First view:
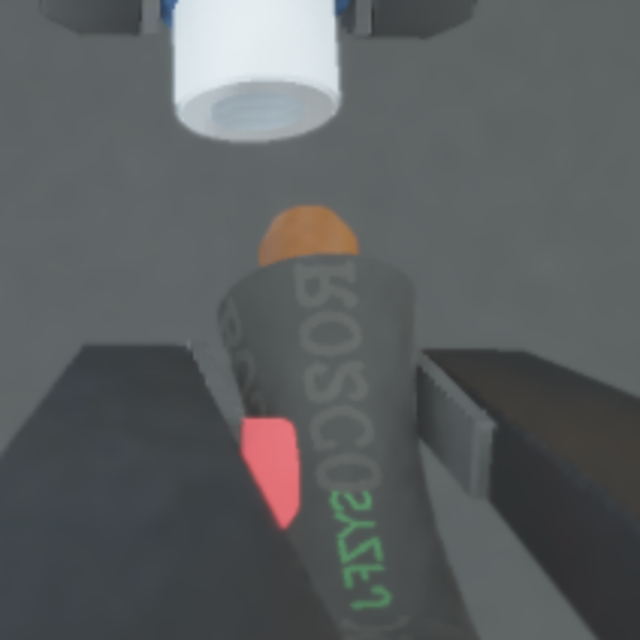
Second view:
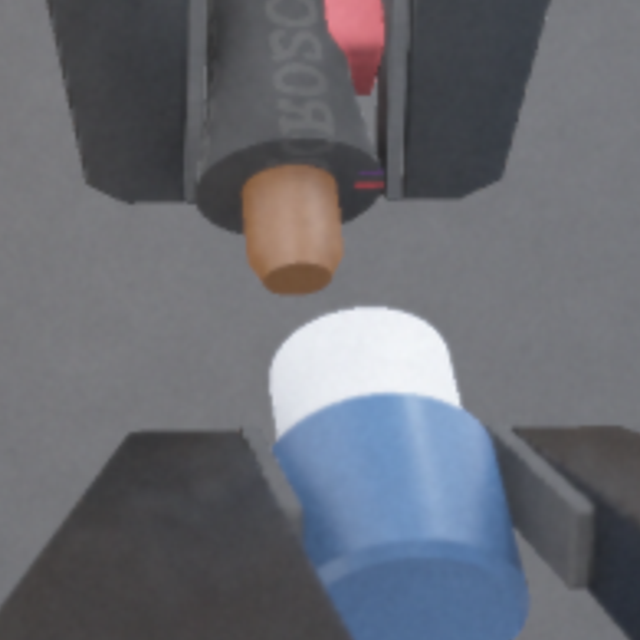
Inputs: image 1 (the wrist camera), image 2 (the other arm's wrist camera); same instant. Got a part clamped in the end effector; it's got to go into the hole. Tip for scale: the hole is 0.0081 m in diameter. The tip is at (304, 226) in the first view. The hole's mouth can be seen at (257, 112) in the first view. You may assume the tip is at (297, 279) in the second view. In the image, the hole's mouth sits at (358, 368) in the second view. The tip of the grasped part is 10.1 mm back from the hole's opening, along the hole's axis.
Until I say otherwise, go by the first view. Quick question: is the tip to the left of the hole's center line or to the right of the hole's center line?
right
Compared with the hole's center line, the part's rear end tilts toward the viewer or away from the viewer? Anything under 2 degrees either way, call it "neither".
toward
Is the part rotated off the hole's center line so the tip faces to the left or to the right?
left
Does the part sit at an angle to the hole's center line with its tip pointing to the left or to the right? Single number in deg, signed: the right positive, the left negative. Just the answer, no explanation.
-4
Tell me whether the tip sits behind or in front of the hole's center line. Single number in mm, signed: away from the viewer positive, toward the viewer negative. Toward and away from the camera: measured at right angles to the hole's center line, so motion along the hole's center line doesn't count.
1
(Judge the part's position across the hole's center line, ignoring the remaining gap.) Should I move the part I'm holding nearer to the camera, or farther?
I should move it nearer.
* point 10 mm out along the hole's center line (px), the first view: (262, 224)
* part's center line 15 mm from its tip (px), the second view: (282, 124)
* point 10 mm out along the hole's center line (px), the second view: (341, 279)
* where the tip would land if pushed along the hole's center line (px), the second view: (312, 369)
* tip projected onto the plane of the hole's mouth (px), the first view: (298, 113)
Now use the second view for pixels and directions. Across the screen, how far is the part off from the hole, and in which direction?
3 mm to the left
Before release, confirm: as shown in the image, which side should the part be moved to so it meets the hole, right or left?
Right
